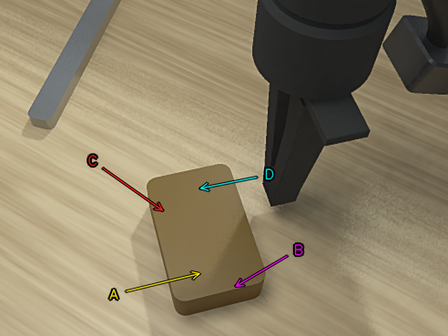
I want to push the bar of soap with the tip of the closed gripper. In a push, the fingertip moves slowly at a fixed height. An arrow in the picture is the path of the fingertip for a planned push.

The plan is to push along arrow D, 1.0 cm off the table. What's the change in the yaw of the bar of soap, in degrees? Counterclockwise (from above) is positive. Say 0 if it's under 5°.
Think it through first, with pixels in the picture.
The push goes from [256, 177] to [200, 188].
In the picture, it goes mostly left.
The center of mass is at [203, 237].
The push's line passes above the center of mass.
Pushing left, above the center of mass, turns it counterclockwise.
Answer: 24
